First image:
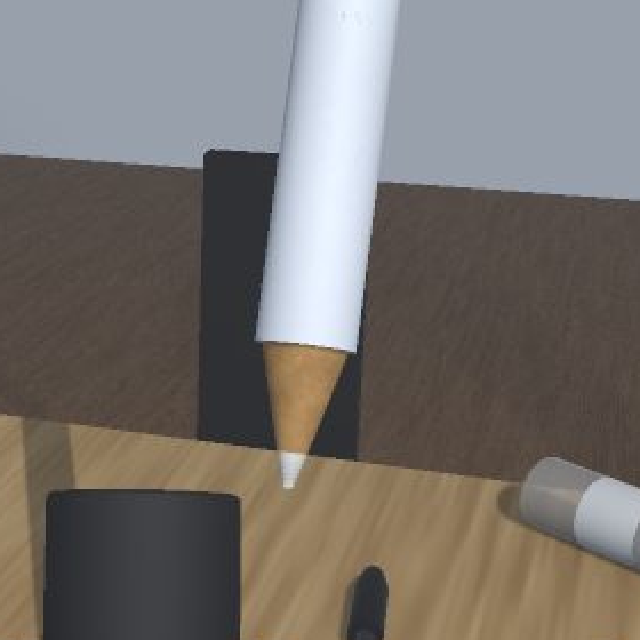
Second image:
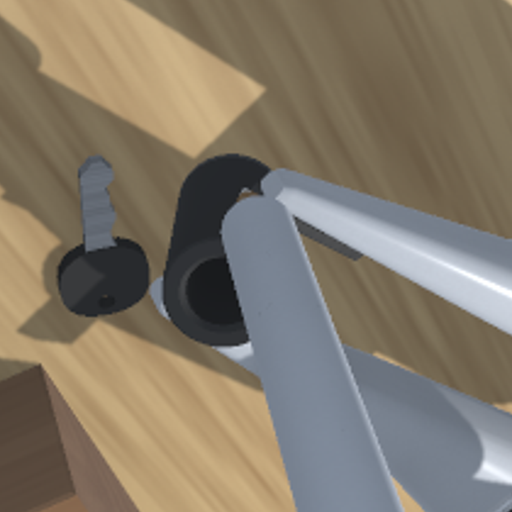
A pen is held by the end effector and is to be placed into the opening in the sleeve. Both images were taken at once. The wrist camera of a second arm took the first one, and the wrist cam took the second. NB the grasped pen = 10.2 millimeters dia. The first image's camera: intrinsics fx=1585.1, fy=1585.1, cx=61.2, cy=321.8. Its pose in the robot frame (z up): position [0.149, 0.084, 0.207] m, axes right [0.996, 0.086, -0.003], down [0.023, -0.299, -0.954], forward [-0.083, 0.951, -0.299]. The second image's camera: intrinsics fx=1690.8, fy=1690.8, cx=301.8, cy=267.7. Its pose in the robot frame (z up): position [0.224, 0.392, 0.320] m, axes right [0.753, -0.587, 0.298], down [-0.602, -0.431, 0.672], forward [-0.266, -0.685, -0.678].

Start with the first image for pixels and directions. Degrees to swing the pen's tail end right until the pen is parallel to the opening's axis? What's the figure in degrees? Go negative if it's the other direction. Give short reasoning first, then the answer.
Leading end at [287, 487]
30 mm back along its center line: [324, 194]
If it were straight, that would be at [287, 198]
The difference has a component of 35.1 px right
At about 9.81 px/mm, that's 35.1 / 9.81 = 3.6 mm
Its tail end leans asin(3.6 / 30) = 7° that way, so its leading end points left
=> -7
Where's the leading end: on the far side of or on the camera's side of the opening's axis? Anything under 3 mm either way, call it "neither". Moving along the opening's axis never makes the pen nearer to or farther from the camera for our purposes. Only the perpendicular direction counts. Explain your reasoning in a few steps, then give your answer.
The first image: leading end at [287, 487], opening at [143, 494]
The second image: leading end at [245, 191], opening at [222, 294]
Let g be the gap along the axis, d the offset away from the first image's camera, and s the offset to the right in the first image
s ≈ 14.0 mm
In the first image it looks 1.0 mm out along the axis: 1.0 g - 0.05 d = 1.0
In the second image it looks 1.6 mm across the axis (right is positive): -0.73 d + 0.68 s = 1.6
Solving: g = 1.5 mm, d = 10.8 mm
=> Far side
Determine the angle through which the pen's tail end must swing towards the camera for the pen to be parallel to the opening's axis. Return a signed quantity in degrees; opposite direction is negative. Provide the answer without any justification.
-6
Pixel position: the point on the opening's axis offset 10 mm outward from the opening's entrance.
[145, 389]
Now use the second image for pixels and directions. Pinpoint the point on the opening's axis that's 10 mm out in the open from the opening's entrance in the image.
[219, 323]
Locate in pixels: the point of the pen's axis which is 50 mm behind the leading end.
[296, 346]
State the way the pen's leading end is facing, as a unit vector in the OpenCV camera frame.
[-0.15, -0.41, 0.90]
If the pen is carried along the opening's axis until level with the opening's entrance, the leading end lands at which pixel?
[245, 187]
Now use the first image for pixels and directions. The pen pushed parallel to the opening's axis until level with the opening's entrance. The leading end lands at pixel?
[287, 502]
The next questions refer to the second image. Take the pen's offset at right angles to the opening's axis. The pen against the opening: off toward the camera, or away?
toward the camera
